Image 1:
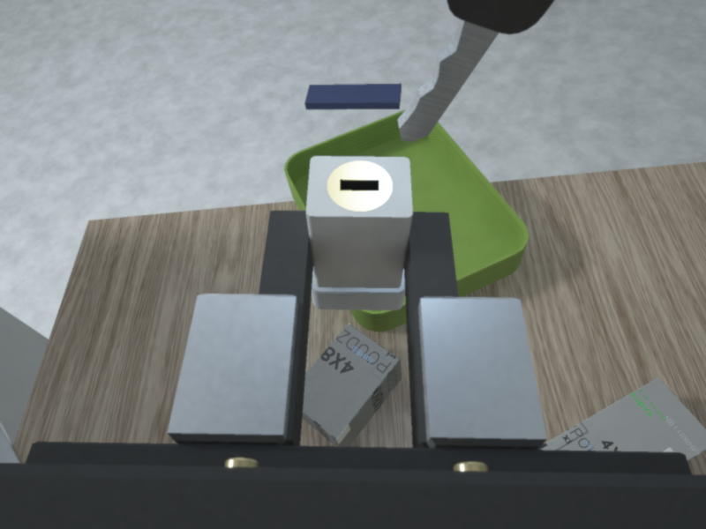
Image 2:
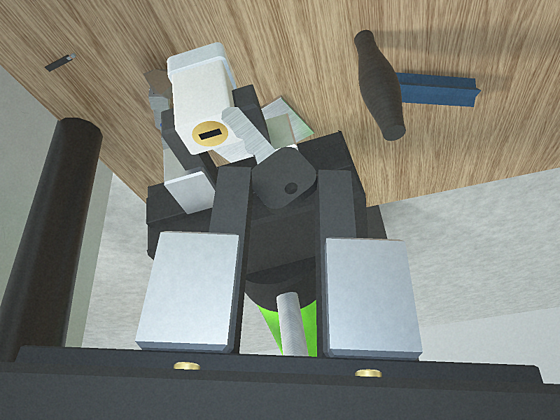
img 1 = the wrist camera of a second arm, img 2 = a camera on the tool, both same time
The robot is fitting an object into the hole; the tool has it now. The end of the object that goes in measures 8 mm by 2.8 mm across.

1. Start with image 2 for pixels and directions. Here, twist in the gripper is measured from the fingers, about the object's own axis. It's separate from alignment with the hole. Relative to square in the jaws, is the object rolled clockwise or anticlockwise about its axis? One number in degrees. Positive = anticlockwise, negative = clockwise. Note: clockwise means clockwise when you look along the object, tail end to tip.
+21
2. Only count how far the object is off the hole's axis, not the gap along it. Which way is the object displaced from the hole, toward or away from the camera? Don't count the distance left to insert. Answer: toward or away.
toward
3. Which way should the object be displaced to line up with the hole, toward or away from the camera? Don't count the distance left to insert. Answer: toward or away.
away
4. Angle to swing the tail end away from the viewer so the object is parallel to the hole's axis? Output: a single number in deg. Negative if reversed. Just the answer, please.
+6
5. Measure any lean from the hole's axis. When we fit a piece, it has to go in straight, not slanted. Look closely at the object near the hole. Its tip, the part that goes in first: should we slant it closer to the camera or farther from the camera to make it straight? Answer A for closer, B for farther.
A
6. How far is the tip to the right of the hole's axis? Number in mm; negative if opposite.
+7.1
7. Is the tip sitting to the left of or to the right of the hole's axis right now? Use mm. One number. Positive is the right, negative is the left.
+7.1
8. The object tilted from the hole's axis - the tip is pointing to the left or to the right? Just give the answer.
Left
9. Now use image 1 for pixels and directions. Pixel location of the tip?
x=405, y=136
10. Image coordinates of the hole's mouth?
x=359, y=185
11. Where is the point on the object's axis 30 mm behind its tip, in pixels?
x=481, y=17
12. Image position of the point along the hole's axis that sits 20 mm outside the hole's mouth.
x=360, y=112
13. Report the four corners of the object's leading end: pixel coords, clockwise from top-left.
x=399, y=130, x=409, y=133, x=411, y=142, x=401, y=140
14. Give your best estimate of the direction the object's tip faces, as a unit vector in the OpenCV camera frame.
[-0.36, 0.49, 0.79]
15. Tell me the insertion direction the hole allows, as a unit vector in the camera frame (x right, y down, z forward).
[0.00, 0.53, 0.85]
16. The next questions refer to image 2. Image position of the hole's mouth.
x=210, y=134
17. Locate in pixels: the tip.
x=226, y=111
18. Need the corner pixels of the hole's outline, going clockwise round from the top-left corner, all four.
x=198, y=134, x=219, y=128, x=222, y=133, x=201, y=140
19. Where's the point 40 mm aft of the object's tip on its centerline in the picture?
x=285, y=182
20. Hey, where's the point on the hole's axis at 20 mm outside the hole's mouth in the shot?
x=215, y=174
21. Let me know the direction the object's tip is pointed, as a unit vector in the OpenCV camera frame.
[-0.52, -0.67, 0.52]
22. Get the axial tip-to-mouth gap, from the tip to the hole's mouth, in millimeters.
3.3 mm
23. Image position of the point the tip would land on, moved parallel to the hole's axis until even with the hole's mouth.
x=225, y=105
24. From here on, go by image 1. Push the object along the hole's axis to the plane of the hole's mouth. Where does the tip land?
x=404, y=147
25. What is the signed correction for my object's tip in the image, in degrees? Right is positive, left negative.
21°
